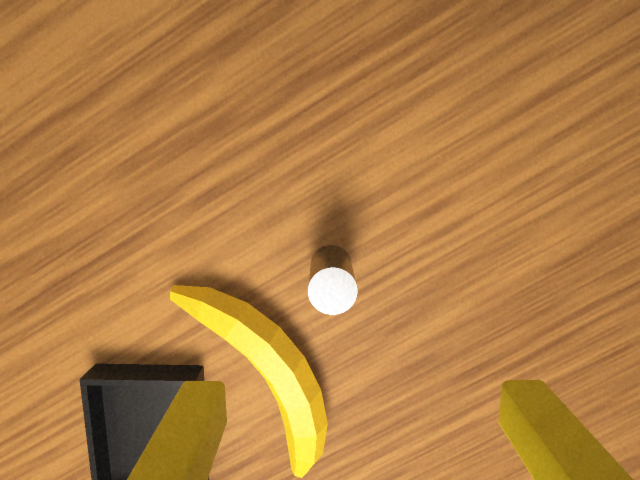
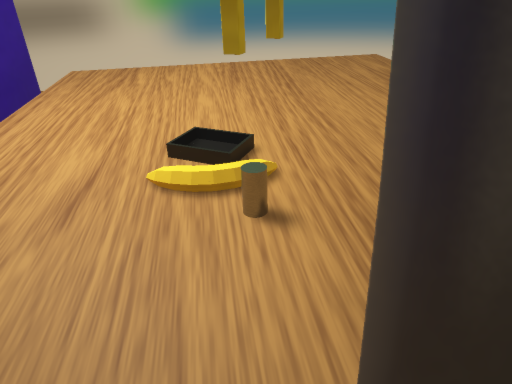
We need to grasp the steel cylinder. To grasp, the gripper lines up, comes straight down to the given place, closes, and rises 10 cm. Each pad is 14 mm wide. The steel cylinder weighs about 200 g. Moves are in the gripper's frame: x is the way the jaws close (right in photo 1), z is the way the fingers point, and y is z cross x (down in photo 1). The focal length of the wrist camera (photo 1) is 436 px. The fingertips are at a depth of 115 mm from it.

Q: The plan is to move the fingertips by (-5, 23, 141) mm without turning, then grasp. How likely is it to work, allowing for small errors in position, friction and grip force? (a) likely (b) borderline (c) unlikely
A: b

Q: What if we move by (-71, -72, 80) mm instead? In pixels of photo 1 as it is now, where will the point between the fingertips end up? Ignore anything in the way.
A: (174, 130)

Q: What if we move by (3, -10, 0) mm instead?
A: (374, 368)

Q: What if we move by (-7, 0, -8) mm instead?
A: (336, 422)

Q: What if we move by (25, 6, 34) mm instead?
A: (425, 360)

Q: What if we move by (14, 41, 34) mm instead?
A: (392, 450)

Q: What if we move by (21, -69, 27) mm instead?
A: (431, 134)
